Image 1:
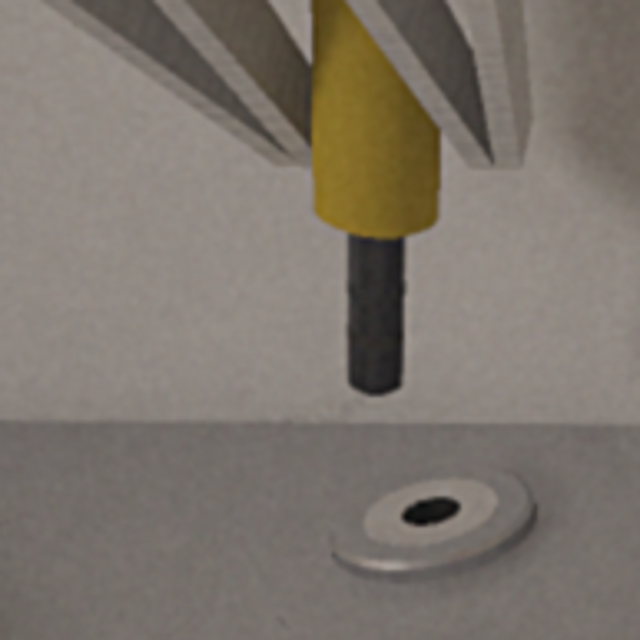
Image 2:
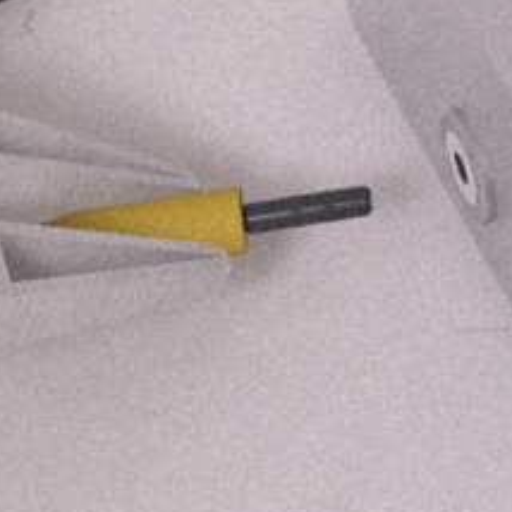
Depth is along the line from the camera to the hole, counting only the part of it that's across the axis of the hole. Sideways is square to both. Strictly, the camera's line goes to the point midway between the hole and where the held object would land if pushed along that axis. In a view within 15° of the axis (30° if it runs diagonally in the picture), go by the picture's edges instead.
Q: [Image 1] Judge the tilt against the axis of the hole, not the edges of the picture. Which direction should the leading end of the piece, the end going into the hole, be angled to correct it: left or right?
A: right
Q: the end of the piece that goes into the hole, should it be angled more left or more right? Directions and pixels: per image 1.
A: right
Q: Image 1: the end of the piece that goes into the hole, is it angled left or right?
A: left
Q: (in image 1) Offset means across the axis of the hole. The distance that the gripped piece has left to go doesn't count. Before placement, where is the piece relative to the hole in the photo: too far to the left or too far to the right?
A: It's too far to the left.
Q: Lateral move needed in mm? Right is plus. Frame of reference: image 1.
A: 1 mm
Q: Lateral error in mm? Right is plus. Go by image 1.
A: -1 mm
